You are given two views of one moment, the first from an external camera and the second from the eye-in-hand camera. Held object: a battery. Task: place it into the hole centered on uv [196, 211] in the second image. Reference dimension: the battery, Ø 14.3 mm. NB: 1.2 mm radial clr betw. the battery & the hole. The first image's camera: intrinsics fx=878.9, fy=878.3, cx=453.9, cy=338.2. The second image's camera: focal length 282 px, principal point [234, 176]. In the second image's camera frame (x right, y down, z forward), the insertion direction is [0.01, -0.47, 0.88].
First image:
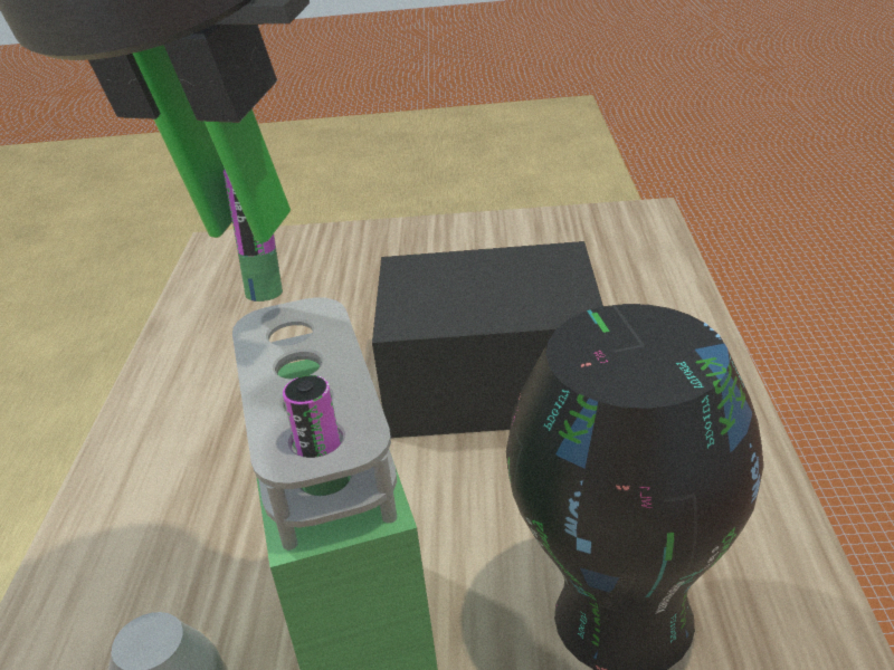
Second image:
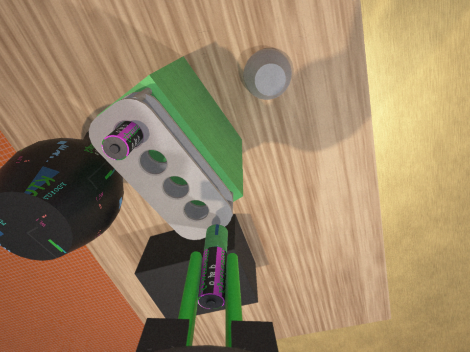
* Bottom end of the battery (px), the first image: [264, 294]
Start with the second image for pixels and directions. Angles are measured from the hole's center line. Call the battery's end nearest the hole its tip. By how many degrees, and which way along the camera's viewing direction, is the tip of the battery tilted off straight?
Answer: 6.5° toward the camera
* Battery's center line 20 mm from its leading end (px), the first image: [256, 245]
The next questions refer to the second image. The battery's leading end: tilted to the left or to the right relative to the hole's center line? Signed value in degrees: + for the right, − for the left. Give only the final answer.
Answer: -1.3
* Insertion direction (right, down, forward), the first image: [0.08, 0.82, 0.56]
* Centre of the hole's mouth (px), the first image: [290, 331]
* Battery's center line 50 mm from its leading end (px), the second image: [211, 302]
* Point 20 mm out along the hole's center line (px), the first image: [279, 286]
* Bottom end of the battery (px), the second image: [217, 231]
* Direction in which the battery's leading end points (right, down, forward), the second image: [0.01, -0.57, 0.82]
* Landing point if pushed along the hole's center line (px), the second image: [218, 223]
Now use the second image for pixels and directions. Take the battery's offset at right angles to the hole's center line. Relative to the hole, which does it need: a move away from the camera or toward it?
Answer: toward
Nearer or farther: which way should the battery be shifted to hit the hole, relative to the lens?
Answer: Nearer
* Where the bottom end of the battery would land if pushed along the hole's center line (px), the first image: [268, 313]
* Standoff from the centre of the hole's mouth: 8.9 mm
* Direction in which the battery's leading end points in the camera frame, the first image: [0.05, 0.88, 0.47]
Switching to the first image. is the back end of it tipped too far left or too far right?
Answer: right
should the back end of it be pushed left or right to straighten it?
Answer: left
